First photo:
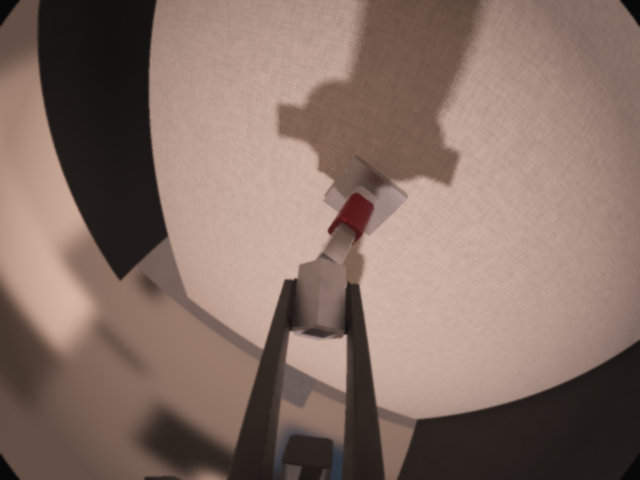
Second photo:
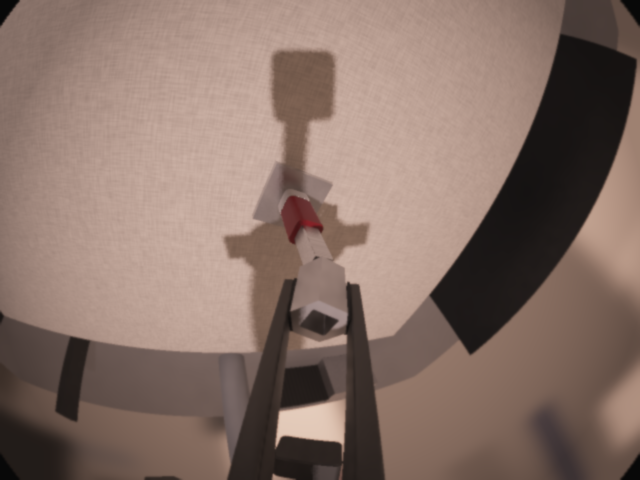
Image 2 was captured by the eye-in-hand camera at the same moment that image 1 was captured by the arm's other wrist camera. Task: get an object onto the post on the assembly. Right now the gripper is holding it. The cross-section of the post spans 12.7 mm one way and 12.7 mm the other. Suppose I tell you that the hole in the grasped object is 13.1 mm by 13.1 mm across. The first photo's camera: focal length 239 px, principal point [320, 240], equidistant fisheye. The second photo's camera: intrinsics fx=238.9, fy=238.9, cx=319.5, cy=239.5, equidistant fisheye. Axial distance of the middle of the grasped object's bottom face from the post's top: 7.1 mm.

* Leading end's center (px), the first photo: [322, 271]
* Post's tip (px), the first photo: [326, 264]
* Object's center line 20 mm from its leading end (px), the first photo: [320, 306]
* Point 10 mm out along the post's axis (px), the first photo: [319, 277]
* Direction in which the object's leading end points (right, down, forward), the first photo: [0.06, -0.79, 0.61]
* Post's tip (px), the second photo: [319, 266]
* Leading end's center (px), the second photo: [322, 277]
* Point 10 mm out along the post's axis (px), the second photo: [325, 279]
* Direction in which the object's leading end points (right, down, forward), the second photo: [0.05, -0.47, 0.88]
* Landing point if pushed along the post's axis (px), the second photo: [318, 268]
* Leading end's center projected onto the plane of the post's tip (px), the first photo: [327, 263]

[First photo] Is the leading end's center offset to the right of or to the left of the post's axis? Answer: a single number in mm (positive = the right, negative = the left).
0

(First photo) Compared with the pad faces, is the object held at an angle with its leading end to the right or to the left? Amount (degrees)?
0°

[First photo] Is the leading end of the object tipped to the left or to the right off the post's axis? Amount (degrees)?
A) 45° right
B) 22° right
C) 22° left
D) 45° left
C

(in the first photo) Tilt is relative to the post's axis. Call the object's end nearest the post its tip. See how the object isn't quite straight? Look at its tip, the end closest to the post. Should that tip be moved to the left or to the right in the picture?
Right

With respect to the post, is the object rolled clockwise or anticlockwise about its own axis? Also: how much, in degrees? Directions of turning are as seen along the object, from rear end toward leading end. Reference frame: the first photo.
2° clockwise

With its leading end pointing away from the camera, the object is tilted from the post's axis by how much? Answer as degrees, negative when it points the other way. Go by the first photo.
-5

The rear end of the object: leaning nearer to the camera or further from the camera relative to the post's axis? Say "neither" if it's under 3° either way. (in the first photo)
Further

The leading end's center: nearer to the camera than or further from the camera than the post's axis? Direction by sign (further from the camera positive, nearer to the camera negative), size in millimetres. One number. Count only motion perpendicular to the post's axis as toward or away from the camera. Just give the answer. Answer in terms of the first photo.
-2

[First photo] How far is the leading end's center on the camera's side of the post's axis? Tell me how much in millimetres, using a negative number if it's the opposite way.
2
